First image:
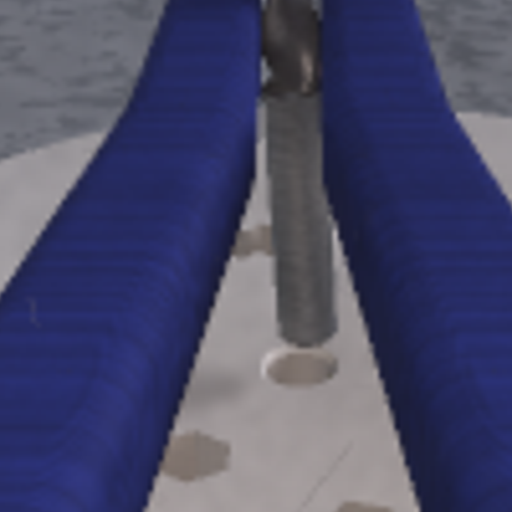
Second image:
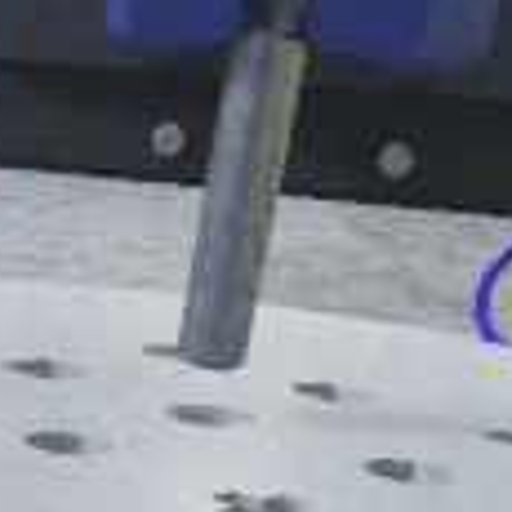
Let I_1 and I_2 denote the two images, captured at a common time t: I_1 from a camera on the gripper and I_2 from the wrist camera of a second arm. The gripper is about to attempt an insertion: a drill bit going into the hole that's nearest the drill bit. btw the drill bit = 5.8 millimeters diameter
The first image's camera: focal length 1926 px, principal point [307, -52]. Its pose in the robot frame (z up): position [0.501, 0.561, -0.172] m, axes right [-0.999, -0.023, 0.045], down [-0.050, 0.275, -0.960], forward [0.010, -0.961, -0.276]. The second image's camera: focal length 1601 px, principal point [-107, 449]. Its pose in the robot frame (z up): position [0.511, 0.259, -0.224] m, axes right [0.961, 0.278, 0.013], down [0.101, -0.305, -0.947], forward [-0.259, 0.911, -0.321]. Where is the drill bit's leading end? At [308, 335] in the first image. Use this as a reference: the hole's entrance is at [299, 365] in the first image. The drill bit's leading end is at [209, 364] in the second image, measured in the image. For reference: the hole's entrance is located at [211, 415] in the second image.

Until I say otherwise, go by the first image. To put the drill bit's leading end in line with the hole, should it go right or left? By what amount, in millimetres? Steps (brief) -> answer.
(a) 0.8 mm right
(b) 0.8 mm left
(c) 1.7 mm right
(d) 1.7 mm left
Leading end at [308, 335], hole at [299, 365]
Gap along the axis ≈ 4.1 mm
Pushed straight in, it lands at [308, 371]
Its miss has a component of 8.3 px right
Scale that way ≈ 10.12 px/mm
Offset = 8.3 / 10.12 = 0.8 mm
Answer: b
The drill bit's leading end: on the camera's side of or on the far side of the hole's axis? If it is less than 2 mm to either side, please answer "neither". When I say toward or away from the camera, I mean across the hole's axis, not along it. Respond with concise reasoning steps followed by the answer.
The first image: leading end at [308, 335], hole at [299, 365]
The second image: leading end at [209, 364], hole at [211, 415]
Let g be the gap along the axis, d the offset away from the first image's camera, and s the offset to the right in the first image
s ≈ 0.8 mm
In the first image it looks 2.9 mm out along the axis: 0.85 g + 0.53 d = 2.9
In the second image it looks 4.3 mm out along the axis: 0.97 g - 0.23 d + 0.01 s = 4.3
Solving: g = 4.1 mm, d = -1.2 mm
Answer: neither
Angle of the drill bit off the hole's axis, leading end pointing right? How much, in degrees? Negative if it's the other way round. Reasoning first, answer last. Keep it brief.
Leading end at [308, 335]
30 mm back along its center line: [290, 53]
If it were straight, that would be at [308, 52]
The difference has a component of 17.8 px left
At about 10.82 px/mm, that's 17.8 / 10.82 = 1.6 mm
Its tail end leans asin(1.6 / 30) = 3° that way, so its leading end points right
Answer: +3
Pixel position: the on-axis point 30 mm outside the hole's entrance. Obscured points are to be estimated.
[299, 88]
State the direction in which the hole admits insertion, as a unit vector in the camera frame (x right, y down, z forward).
[0.00, 0.94, 0.34]
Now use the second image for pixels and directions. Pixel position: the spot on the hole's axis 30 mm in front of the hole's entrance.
[260, 45]
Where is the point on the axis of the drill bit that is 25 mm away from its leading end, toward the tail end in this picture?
[266, 58]
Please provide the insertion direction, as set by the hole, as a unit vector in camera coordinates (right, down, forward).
[-0.07, 0.96, 0.27]
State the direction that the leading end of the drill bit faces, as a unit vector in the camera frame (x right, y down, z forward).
[-0.13, 0.95, 0.27]
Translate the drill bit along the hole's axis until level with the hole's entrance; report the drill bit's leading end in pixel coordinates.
[202, 411]
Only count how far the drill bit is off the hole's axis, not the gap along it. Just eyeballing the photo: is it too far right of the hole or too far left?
It's too far left.
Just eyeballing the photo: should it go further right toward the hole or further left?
It should go further right.
